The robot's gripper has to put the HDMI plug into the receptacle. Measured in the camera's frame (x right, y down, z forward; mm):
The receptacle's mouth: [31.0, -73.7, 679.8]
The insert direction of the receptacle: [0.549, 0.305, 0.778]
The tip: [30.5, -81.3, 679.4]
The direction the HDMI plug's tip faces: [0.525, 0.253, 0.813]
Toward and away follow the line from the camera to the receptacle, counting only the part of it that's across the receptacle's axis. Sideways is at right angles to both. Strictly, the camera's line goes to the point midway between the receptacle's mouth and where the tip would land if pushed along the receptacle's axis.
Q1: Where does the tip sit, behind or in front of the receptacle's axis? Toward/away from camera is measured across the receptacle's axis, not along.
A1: behind

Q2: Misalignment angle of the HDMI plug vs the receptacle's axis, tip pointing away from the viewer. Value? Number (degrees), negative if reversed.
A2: +4

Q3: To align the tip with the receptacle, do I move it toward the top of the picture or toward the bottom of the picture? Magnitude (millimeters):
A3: 6 mm down

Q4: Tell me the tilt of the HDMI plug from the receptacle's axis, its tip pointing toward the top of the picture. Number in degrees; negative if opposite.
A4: +1
